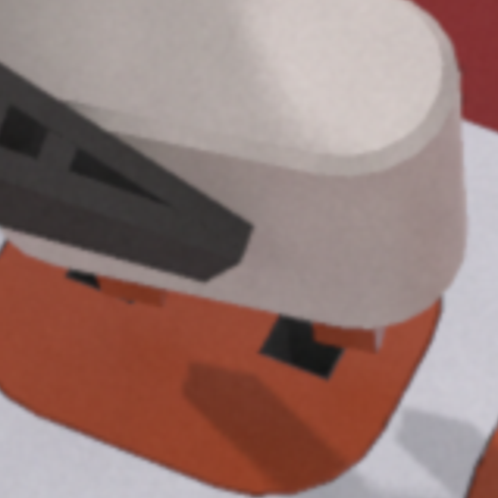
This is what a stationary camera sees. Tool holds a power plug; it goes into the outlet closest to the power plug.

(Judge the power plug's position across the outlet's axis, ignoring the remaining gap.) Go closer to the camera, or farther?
Farther.

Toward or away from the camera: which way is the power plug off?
Toward the camera

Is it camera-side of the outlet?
Yes.

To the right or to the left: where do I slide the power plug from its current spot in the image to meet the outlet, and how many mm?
To the left, 3.6 mm

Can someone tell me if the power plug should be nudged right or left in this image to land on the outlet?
It should be nudged left.

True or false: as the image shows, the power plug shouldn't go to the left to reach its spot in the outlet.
False

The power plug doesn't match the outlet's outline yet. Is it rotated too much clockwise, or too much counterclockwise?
It's rotated too much counterclockwise.
